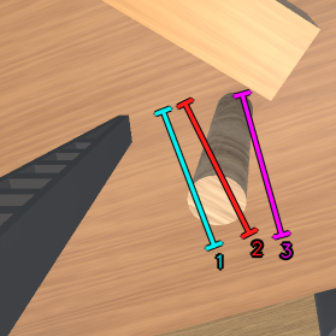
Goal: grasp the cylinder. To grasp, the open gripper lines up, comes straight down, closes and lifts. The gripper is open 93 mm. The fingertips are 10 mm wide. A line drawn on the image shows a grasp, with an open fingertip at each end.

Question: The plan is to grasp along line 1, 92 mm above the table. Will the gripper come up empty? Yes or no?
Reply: Yes
